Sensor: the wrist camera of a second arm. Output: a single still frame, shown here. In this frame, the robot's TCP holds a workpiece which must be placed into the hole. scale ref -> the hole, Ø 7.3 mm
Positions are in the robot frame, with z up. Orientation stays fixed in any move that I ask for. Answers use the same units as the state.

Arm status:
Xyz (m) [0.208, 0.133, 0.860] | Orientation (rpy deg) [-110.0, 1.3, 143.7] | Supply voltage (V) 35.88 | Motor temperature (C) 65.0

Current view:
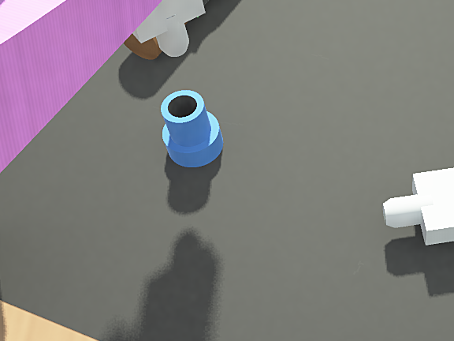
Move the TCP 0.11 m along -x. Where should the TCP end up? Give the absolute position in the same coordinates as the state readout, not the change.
[0.098, 0.133, 0.860]
